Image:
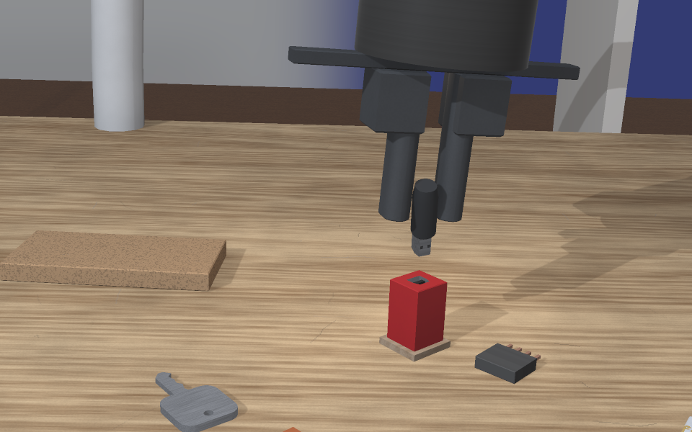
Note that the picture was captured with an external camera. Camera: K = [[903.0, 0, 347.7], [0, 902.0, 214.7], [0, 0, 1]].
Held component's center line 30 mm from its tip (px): (425, 201)
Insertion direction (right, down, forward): [-0.03, 0.95, 0.32]
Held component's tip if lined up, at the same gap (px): (420, 252)
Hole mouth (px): (418, 280)
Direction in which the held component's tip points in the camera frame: [0.01, 0.77, 0.64]

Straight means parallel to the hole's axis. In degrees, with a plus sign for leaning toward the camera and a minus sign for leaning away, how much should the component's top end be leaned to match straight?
-21.2°

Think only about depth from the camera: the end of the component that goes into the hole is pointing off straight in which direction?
Away from the camera
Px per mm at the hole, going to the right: 2.1

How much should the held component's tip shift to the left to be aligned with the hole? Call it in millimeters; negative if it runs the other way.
0.6

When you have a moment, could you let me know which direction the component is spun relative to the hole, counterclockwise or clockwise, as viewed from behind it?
Clockwise

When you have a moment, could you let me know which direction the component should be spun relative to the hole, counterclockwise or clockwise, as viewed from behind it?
Counterclockwise
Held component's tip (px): (421, 250)
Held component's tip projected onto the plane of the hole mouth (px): (420, 278)
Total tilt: 21.2°
